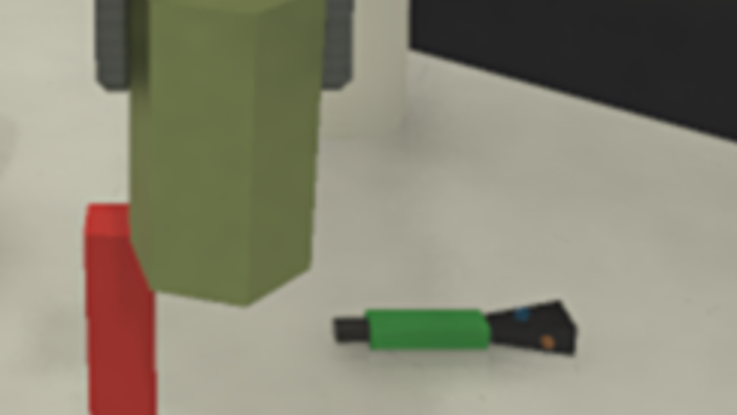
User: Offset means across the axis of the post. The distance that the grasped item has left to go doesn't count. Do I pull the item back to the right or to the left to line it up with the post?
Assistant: left

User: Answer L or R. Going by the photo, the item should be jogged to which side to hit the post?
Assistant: L

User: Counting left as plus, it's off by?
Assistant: -17.1 mm

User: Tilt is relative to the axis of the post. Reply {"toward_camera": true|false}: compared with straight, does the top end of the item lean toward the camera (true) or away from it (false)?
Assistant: {"toward_camera": true}

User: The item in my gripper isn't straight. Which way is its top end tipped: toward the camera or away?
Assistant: Toward the camera.

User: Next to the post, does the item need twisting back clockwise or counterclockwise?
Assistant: clockwise

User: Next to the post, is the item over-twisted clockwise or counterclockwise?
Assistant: counterclockwise

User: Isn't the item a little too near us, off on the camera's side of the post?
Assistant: Yes
